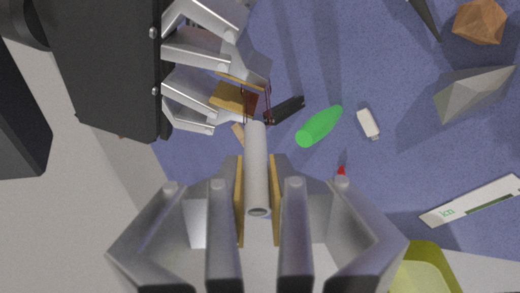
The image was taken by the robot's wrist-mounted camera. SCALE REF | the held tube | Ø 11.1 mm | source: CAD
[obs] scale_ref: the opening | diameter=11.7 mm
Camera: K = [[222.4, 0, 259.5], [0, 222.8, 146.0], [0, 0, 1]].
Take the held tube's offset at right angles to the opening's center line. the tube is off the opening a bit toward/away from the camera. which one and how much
away, 2.7 mm
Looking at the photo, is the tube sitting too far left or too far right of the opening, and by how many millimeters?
Too far left, 1.6 mm
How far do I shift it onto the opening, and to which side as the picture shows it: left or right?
1.6 mm to the right
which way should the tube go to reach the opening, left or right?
right
